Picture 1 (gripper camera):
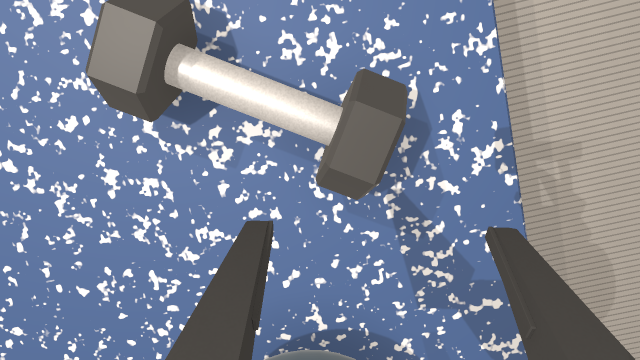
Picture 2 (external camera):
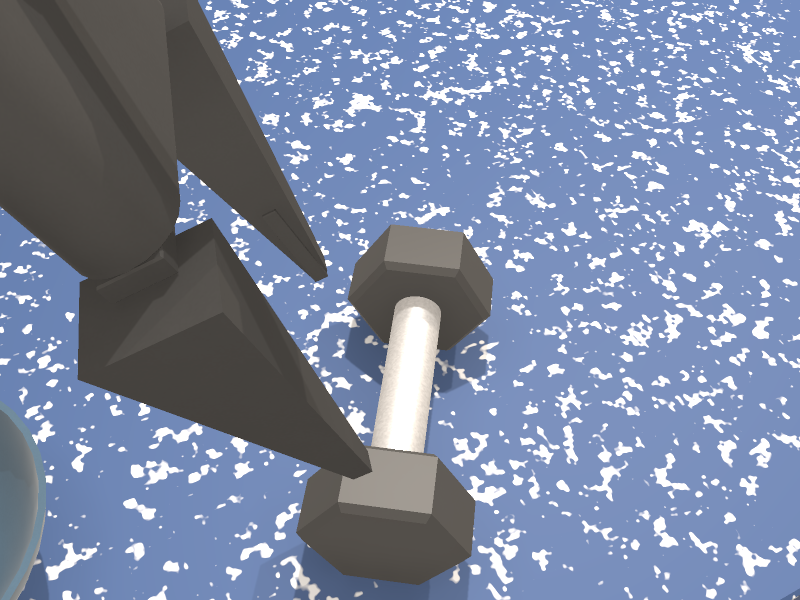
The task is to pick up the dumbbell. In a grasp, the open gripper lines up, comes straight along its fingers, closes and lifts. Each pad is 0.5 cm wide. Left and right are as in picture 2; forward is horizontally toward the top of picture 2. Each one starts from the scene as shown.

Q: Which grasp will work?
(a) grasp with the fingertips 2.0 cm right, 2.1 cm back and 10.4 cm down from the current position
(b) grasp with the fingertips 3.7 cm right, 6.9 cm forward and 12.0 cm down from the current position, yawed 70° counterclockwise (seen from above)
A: (b)

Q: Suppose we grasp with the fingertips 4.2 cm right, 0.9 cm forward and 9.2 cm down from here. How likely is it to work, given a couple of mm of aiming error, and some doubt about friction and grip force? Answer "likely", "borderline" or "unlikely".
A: unlikely

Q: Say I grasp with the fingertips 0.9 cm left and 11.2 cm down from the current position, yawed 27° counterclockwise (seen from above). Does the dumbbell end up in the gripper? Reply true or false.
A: false

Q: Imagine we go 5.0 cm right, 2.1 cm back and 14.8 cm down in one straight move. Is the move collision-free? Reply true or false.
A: false

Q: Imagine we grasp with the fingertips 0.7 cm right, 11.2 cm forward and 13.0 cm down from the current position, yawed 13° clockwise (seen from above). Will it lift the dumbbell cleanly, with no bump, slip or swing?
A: No.

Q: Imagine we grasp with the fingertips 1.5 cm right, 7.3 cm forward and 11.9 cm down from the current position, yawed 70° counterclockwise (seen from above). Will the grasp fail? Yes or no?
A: No

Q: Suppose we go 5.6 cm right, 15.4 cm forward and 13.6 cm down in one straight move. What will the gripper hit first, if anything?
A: The dumbbell
